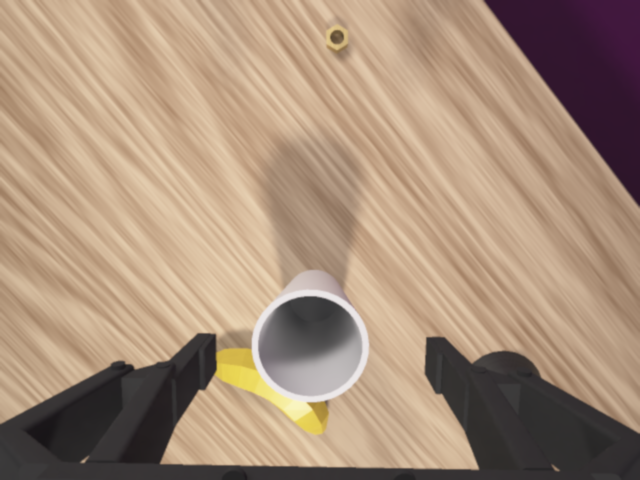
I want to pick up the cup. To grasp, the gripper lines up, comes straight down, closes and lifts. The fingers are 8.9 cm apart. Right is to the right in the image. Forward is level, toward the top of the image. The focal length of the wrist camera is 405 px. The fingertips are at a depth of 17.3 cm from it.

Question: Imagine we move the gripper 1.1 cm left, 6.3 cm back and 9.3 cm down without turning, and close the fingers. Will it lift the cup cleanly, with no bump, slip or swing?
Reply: No.

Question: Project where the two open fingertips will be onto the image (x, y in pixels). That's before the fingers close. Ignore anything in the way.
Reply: (239, 386) and (371, 388)

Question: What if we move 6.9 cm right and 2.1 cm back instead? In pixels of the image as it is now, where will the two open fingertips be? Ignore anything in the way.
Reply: (378, 399) and (584, 402)

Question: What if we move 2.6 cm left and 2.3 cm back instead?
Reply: (158, 402) and (362, 405)
